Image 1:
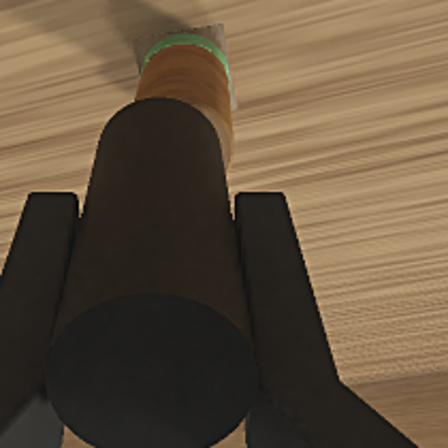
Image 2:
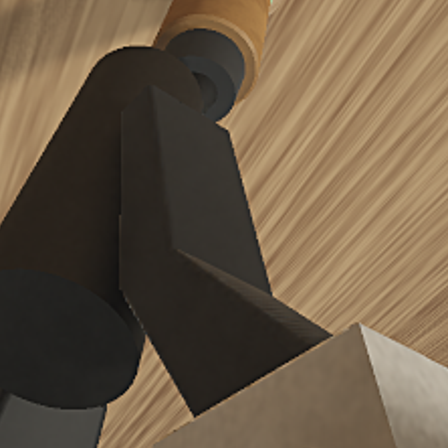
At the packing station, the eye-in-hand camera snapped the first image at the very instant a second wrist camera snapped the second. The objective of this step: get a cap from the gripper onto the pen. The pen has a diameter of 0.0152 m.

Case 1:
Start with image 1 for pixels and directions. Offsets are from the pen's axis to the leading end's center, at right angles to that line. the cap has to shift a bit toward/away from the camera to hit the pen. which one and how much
away, 6.9 mm
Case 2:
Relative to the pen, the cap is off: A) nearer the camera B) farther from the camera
A
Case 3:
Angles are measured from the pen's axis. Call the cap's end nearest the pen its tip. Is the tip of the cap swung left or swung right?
It's swung left.
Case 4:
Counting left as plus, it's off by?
3.1 mm
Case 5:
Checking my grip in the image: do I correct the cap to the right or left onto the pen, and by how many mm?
Right, 3.1 mm
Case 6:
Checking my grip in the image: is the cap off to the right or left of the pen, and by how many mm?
Left, 3.1 mm
